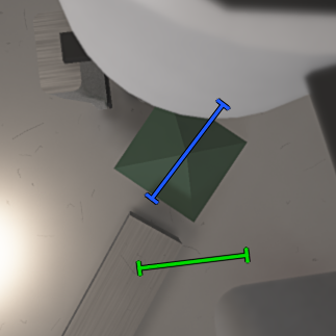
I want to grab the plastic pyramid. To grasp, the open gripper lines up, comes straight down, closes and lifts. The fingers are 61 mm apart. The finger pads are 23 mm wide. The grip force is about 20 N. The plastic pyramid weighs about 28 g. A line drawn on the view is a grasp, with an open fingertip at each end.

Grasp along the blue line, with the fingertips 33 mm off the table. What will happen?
The fingers miss it, and close on air.
